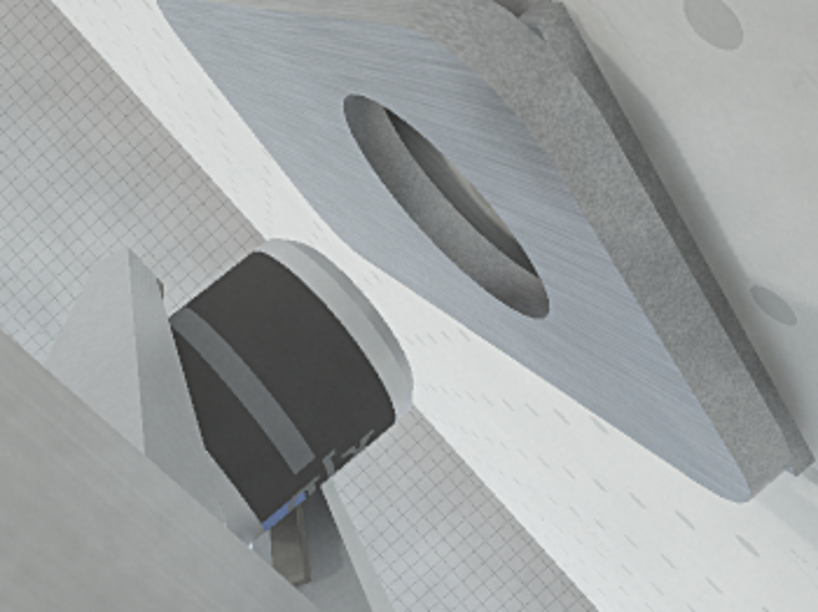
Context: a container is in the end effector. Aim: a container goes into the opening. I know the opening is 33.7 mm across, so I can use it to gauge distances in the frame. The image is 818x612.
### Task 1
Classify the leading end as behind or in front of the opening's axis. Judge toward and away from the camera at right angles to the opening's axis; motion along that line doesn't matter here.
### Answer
Behind
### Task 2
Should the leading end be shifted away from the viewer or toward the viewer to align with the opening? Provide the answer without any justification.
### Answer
Toward
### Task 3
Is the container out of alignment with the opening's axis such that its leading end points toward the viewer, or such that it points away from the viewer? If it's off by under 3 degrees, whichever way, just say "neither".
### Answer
Away
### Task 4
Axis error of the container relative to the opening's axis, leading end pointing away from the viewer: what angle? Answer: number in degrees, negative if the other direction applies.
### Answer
10.0
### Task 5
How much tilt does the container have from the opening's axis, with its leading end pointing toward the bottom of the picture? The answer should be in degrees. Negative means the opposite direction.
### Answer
2.6
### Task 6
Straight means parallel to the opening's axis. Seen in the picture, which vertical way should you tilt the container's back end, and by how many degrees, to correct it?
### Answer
Down, 2.6°
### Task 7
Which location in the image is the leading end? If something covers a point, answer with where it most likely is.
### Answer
[348, 316]
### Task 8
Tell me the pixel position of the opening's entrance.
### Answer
[441, 209]
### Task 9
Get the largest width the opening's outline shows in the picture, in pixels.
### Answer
297 px
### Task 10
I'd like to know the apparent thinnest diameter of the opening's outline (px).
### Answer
68 px
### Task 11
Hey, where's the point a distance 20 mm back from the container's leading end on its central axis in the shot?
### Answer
[220, 420]
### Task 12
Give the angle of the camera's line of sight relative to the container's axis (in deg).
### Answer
75.4 degrees
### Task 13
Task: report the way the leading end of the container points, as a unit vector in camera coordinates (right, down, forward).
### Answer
[0.77, -0.62, 0.14]
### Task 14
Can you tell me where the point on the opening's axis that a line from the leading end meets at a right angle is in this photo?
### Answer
[339, 300]
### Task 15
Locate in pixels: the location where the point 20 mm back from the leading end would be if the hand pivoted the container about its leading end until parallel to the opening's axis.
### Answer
[225, 426]
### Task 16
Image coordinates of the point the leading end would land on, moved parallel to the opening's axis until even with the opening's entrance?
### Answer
[445, 230]
